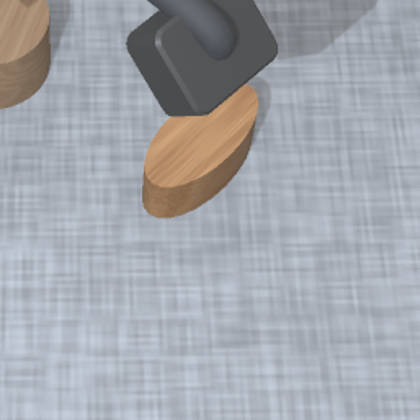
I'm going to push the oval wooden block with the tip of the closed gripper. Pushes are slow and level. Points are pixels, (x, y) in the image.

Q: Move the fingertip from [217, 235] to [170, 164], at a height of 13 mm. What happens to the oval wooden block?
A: It slides, and turns clockwise by about 20° (seen from above).
